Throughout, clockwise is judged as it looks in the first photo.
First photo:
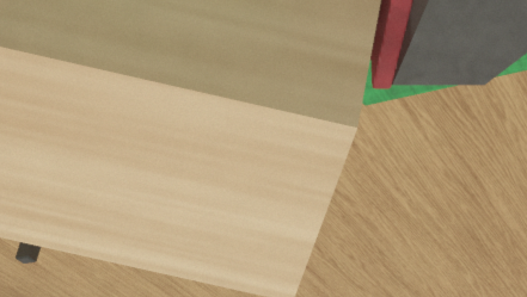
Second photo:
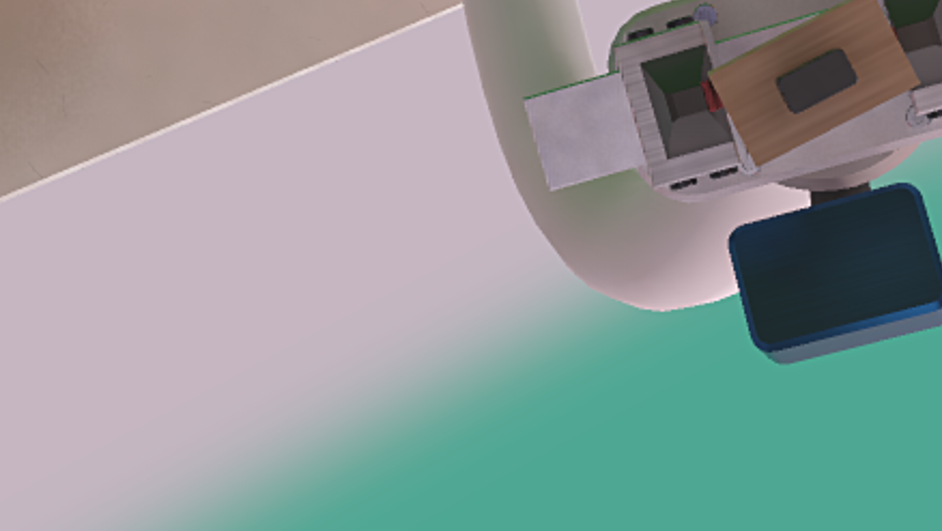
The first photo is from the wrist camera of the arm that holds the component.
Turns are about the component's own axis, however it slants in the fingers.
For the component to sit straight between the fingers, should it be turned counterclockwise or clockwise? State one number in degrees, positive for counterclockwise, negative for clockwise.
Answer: 11
